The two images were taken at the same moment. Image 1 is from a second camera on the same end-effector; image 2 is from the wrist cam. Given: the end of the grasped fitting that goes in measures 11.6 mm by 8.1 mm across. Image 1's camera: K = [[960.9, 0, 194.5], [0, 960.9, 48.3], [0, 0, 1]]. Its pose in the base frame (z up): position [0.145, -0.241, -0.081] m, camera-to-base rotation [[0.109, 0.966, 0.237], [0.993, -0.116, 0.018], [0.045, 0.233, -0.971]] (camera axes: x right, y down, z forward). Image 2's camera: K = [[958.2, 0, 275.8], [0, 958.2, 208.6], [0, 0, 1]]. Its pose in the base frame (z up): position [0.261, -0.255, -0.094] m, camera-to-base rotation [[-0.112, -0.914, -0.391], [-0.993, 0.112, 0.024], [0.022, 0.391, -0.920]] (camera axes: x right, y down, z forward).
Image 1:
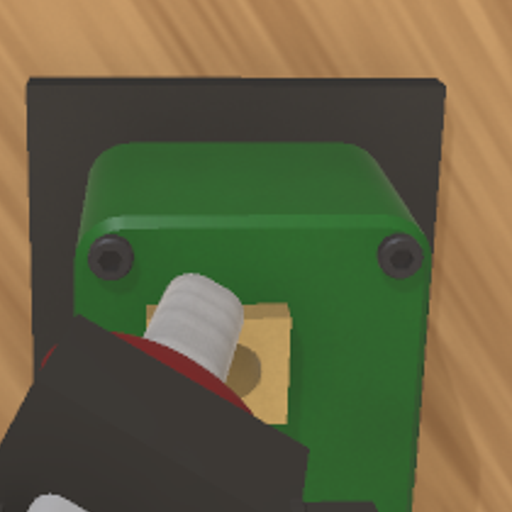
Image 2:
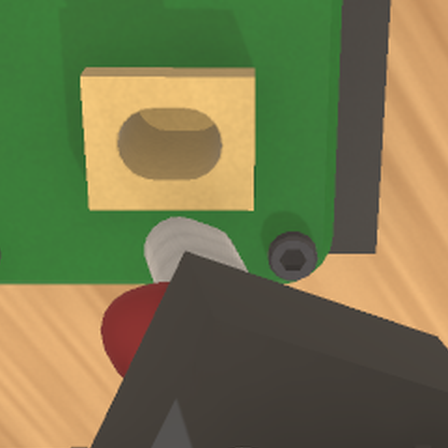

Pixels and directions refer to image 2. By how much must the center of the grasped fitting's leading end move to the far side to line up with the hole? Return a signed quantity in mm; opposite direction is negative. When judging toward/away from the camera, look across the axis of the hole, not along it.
-12
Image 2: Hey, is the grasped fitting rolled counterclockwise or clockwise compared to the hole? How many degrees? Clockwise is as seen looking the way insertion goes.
26° clockwise
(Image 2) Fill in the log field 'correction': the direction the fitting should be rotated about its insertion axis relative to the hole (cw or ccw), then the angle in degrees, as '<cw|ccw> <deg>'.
ccw 26
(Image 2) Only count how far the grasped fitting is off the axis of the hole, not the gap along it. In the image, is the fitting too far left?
No
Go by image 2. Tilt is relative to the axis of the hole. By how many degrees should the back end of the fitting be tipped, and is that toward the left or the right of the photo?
14°, toward the left.
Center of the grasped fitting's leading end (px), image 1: [205, 305]
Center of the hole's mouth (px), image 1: [217, 373]
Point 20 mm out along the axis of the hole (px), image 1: [228, 462]
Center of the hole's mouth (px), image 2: [169, 145]
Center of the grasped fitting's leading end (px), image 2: [188, 249]
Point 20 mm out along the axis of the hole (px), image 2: [154, 209]
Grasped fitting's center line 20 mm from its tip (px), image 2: [223, 327]
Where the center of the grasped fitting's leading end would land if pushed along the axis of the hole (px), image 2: [190, 238]
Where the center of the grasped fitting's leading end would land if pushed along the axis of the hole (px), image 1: [203, 294]
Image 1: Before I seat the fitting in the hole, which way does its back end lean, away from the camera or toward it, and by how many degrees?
Toward the camera, by 2 degrees.
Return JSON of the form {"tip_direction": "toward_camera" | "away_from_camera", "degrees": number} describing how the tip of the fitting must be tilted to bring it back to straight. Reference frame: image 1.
{"tip_direction": "toward_camera", "degrees": 2}
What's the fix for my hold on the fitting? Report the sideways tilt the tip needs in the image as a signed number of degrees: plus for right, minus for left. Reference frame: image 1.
-14°
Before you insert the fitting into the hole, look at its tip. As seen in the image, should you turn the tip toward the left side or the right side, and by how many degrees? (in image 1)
The left side, 14 degrees
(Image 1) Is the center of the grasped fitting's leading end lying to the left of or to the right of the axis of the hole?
Left
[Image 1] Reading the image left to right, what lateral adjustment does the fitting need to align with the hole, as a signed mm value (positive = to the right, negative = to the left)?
+1 mm
